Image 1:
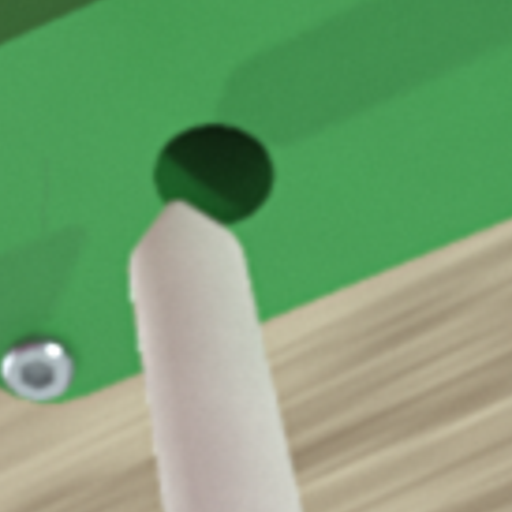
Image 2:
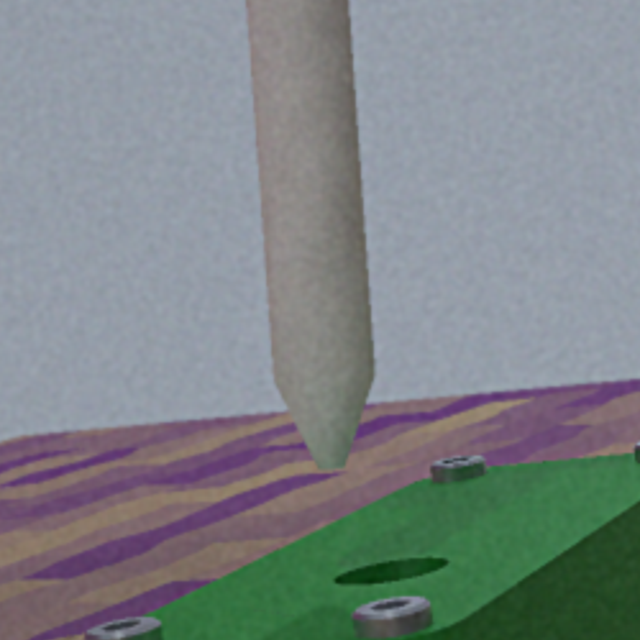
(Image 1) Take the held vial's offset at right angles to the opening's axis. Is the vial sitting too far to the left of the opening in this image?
Yes
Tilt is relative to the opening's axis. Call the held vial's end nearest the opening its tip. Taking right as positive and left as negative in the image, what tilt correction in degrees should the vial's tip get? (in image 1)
6.9°
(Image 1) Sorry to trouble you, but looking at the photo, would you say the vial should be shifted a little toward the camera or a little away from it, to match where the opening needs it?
away
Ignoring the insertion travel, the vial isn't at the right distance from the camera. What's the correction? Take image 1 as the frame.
Move it farther from the camera.
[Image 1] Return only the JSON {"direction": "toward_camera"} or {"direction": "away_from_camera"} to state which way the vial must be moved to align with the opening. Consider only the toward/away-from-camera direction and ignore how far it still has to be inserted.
{"direction": "away_from_camera"}
